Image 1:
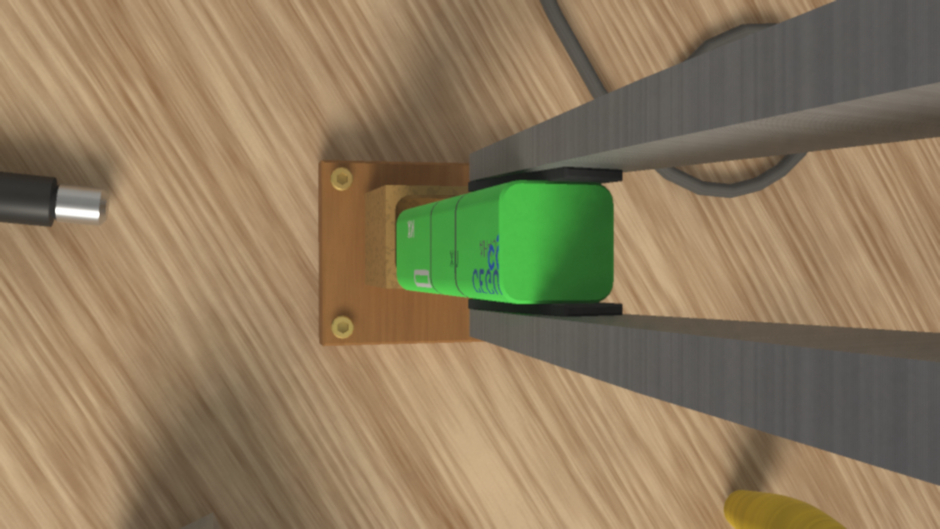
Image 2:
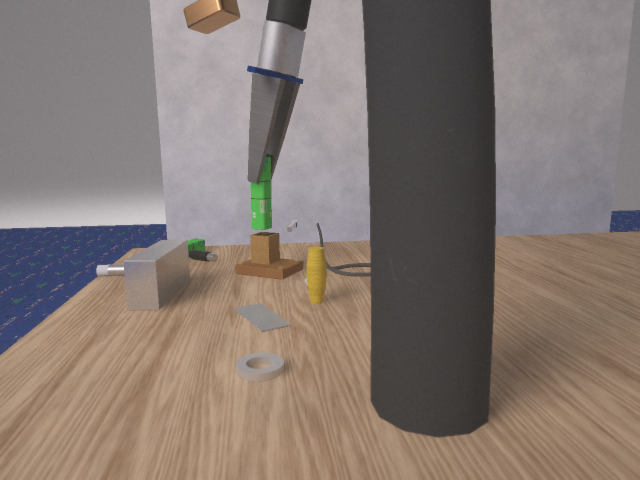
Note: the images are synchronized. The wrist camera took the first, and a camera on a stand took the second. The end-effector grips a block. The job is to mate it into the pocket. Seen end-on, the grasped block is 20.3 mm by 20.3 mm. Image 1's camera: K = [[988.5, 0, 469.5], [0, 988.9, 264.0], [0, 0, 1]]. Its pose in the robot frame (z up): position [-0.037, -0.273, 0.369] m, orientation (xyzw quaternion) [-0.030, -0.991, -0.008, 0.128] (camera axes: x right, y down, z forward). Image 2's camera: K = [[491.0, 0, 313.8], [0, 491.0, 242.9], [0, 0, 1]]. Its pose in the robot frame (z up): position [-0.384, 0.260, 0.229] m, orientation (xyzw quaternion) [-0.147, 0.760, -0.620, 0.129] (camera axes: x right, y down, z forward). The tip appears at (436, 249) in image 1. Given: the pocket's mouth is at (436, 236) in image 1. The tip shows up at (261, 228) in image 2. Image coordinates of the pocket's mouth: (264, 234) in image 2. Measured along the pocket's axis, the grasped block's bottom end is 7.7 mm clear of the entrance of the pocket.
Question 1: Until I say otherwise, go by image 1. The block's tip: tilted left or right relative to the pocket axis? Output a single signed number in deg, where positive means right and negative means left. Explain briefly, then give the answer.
Tip at (436, 249)
50 mm back along its center line: (493, 246)
If it were straight, that would be at (490, 248)
The difference has a component of 2.7 px right
At about 4.77 px/mm, that's 2.7 / 4.77 = 0.6 mm
Its rear end leans asin(0.6 / 50) = 1° that way, so its tip points left
=> -1
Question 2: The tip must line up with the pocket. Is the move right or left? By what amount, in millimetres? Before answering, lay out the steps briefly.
Tip at (436, 249), pocket at (436, 236)
Gap along the axis ≈ 7.7 mm
Pushed straight in, it lands at (429, 250)
Its miss has a component of 6.8 px left
Scale that way ≈ 3.78 px/mm
Offset = 6.8 / 3.78 = 1.8 mm
=> Right, 1.8 mm
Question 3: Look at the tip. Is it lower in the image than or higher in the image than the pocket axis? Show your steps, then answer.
Tip at (436, 249), pocket at (436, 236)
Gap along the axis ≈ 7.7 mm
Pushed straight in, it lands at (429, 250)
Its miss has a component of 13.2 px toward the bottom of the picture
Scale that way ≈ 3.87 px/mm
Offset = 13.2 / 3.87 = 3.4 mm
=> Lower
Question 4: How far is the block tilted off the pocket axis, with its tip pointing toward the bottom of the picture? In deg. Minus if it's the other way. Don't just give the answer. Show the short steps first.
Tip at (436, 249)
50 mm back along its center line: (493, 246)
If it were straight, that would be at (490, 248)
The difference has a component of 1.9 px toward the top of the picture
At about 4.96 px/mm, that's 1.9 / 4.96 = 0.4 mm
Its rear end leans asin(0.4 / 50) = 0° that way
=> 0
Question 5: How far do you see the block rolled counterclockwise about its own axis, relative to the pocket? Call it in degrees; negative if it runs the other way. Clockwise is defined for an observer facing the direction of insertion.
0
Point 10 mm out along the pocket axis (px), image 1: (445, 236)
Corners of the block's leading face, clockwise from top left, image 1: (398, 210), (473, 212), (473, 287), (398, 288)
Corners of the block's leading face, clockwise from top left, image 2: (251, 228), (259, 226), (272, 227), (264, 230)
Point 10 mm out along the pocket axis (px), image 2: (264, 226)
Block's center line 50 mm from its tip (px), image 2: (261, 188)
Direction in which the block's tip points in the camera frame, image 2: [0.00, 0.98, 0.20]
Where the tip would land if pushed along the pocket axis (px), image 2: (262, 234)
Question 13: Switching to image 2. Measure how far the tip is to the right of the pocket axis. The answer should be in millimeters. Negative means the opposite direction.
-3.3
